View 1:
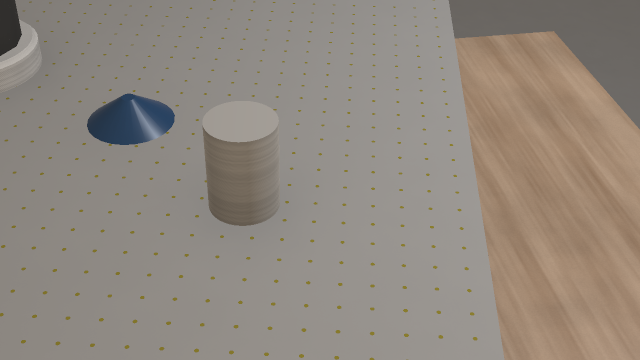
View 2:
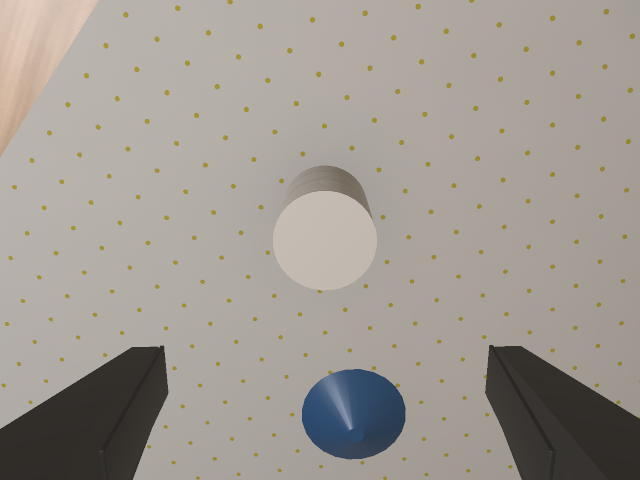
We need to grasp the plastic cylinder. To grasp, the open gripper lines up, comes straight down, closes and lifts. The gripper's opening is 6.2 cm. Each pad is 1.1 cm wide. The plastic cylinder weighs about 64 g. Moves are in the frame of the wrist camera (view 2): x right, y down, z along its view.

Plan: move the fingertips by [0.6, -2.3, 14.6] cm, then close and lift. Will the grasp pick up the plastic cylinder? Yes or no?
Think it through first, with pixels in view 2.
Open fingertips: [265, 245] and [405, 245]
Their height above the table: 2.4 cm
Way in: clear.
The fingers overlap it by 3.1 cm from their tips.
Width at the pads: 3.8 cm
Once gripped, the pads press on it about 10° from head-on.
Weight: about 64 g
Center of mass: [324, 222], 1.1 cm horizontally from the middle of where it's gripped
The pads can hold that.
Answer: Yes

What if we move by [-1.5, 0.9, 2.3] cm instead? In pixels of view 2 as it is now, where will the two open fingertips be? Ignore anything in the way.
[129, 383] and [395, 383]

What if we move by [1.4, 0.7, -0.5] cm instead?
[233, 412] and [570, 412]

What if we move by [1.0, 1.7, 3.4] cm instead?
[243, 406] and [489, 406]

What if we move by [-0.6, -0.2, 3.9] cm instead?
[182, 327] and [421, 326]

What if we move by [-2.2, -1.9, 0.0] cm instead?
[51, 271] and [371, 270]

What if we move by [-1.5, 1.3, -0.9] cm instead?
[66, 452] and [415, 452]
